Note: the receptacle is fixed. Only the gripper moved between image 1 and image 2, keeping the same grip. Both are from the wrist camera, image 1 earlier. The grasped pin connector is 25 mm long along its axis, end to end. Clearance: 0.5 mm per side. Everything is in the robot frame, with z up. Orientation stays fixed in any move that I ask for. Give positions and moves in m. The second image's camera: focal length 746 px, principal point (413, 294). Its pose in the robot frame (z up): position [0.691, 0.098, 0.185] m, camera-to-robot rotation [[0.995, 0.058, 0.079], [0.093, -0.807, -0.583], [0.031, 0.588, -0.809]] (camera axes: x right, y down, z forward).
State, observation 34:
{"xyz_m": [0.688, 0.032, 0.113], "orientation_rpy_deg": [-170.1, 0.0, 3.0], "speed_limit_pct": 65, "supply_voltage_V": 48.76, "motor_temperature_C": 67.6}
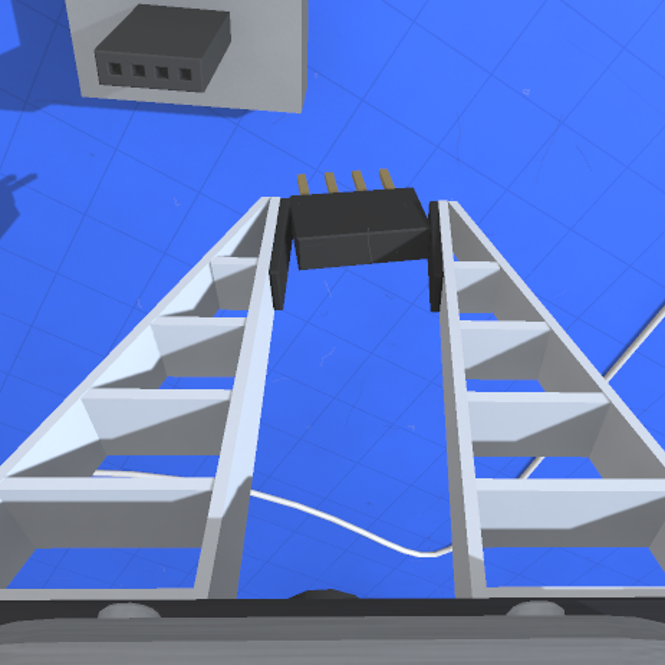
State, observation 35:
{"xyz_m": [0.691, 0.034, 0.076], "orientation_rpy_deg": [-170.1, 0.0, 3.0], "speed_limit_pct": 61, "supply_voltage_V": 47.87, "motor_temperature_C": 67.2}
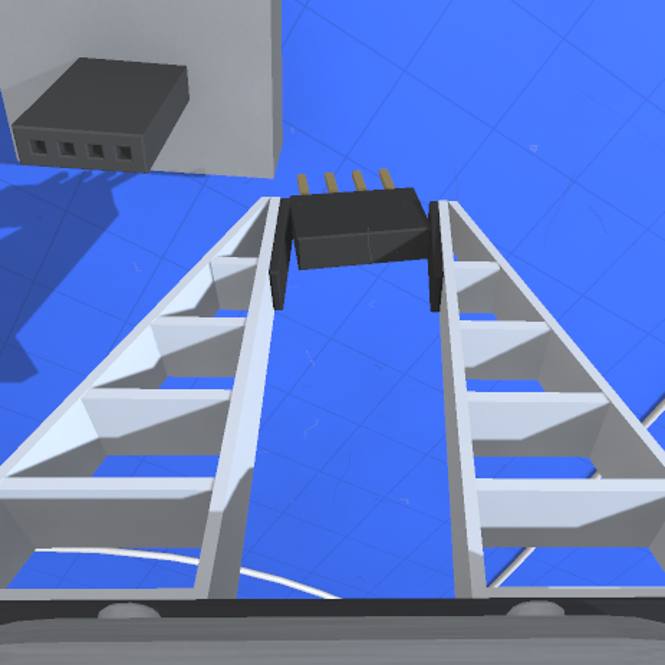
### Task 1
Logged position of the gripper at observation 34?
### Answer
[0.688, 0.032, 0.113]
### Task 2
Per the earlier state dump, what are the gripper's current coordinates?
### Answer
[0.691, 0.034, 0.076]
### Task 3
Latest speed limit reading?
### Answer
61%
